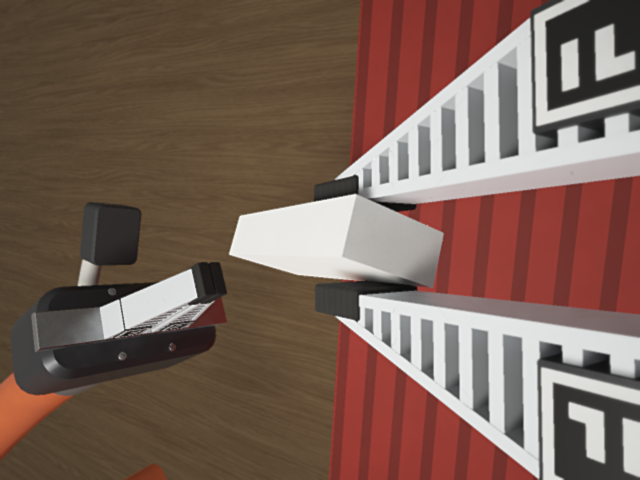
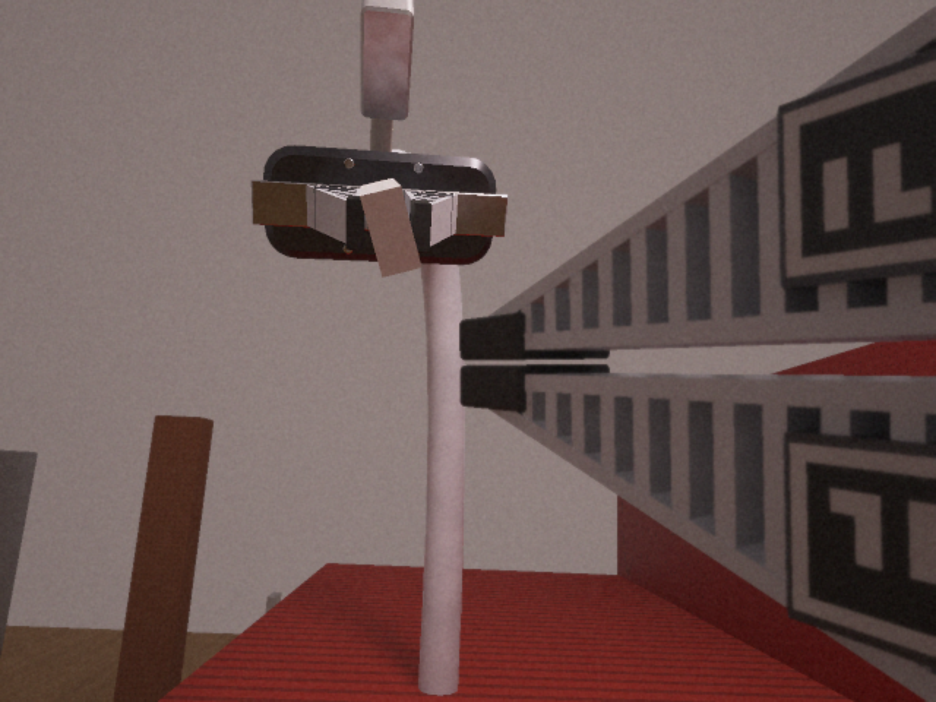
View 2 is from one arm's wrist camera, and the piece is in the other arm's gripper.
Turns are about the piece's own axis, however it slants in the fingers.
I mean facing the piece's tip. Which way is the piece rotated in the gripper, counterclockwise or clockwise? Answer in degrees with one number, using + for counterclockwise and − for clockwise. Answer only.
+17
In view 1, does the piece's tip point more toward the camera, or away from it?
Away
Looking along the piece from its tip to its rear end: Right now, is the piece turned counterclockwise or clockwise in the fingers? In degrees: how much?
17 degrees counterclockwise
